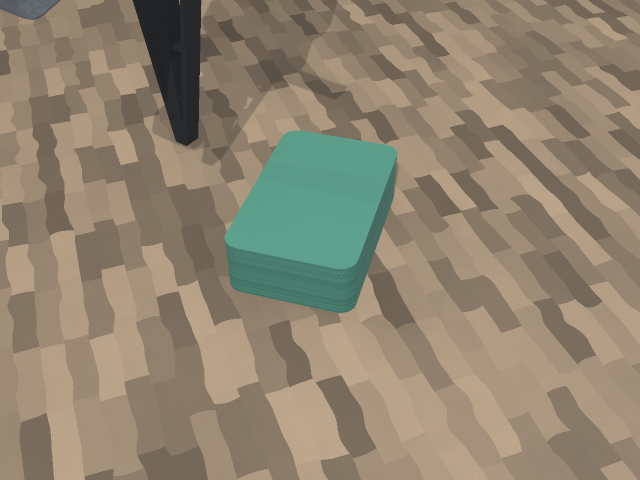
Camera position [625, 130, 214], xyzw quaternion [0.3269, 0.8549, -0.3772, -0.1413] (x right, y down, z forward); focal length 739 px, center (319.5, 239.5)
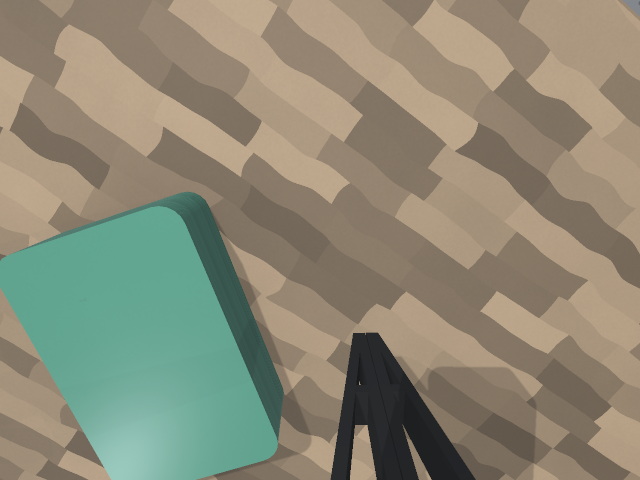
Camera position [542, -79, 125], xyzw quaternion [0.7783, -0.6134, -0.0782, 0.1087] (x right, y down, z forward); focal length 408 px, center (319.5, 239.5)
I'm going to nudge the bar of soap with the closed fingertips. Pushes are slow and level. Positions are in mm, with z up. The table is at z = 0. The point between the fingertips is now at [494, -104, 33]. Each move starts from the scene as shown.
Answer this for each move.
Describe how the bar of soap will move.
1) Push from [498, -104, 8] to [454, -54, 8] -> It slides, and turns clockwise by about 35° (seen from above).
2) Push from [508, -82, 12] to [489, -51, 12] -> It slides, and turns counterclockwise by about 15° (seen from above).
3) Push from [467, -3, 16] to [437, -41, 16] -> It slides, and turns counterclockwise by about 10° (seen from above).
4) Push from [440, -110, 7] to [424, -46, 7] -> It slides, and turns clockwise by about 10° (seen from above).
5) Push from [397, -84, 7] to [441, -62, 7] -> It slides along with almost no turn.
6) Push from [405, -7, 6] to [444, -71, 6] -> It slides, and turns counterclockwise by about 35° (seen from above).
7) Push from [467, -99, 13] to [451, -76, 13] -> It slides, and turns clockwise by about 15° (seen from above).
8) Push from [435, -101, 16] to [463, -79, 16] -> It slides, and turns counterclockwise by about 10° (seen from above).
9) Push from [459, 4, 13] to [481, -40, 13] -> It slides, and turns clockwise by about 25° (seen from above).
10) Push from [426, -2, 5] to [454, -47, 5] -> It slides, and turns counterclockwise by about 15° (seen from above).
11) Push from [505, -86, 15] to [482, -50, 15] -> It slides, and turns counterclockwise by about 15° (seen from above).
